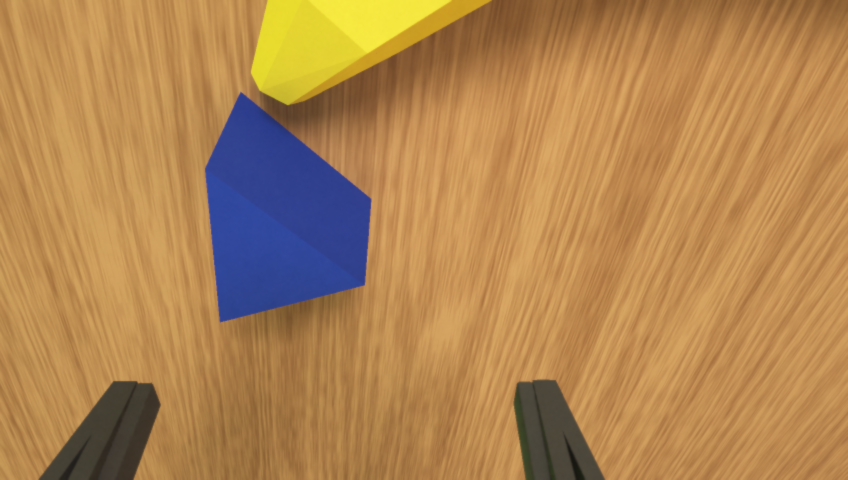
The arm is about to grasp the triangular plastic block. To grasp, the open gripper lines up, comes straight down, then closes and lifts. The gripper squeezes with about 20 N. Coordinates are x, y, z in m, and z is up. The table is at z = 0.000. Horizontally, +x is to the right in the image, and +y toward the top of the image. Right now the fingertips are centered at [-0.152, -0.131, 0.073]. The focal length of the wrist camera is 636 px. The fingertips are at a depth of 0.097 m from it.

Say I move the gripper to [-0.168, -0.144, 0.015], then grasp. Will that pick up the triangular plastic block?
Yes.
